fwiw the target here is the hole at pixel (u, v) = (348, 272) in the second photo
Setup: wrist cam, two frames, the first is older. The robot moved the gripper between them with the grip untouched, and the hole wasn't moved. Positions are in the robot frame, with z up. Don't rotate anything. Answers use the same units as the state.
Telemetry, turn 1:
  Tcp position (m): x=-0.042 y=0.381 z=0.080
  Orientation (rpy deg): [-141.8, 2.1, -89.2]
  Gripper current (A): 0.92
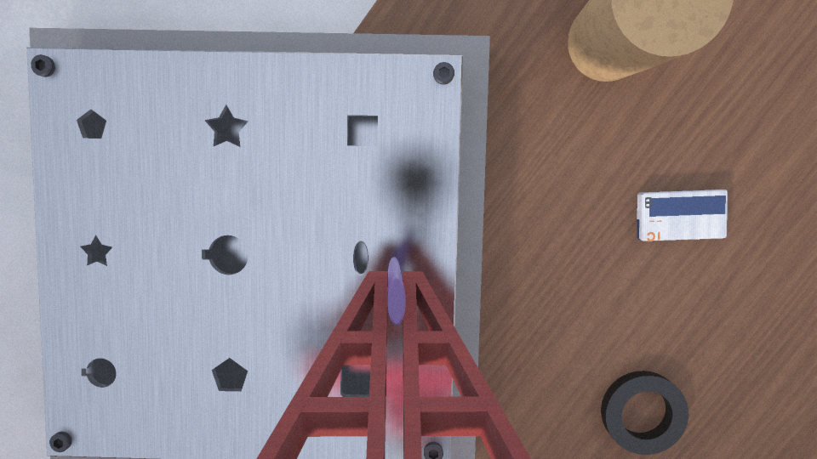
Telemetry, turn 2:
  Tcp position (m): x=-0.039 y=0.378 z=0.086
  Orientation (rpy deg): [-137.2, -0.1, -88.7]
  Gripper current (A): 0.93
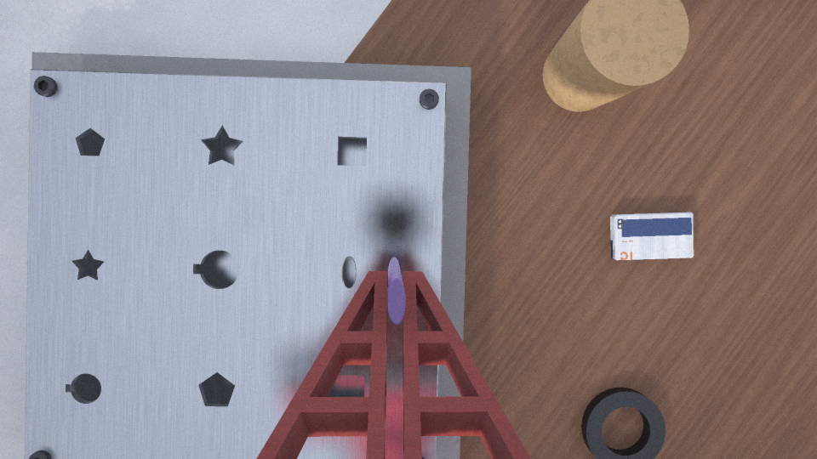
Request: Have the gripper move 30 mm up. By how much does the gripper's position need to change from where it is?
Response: x=0.000 y=0.000 z=0.030

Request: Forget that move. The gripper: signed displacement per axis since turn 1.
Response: x=0.003 y=-0.003 z=0.006
